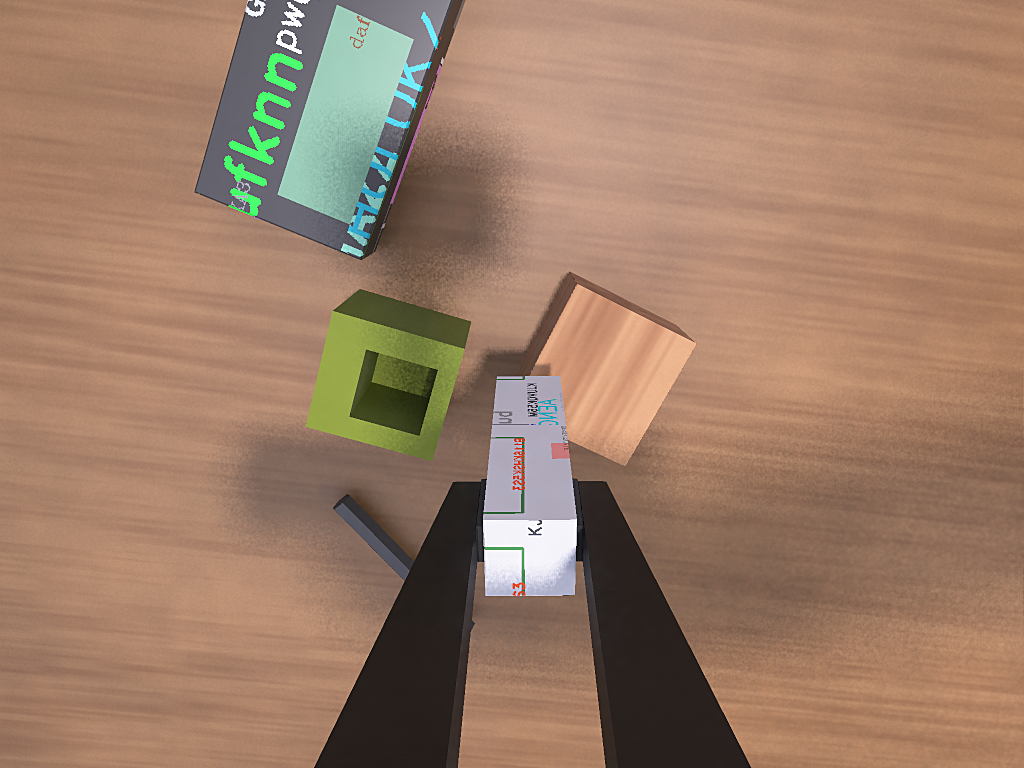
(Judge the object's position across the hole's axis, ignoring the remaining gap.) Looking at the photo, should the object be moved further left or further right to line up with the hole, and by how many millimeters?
Further left, 40.4 mm
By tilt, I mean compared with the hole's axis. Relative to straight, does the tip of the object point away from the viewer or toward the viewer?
toward
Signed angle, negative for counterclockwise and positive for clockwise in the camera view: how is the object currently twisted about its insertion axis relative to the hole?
-17.5°
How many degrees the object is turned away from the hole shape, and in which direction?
17.5° counterclockwise
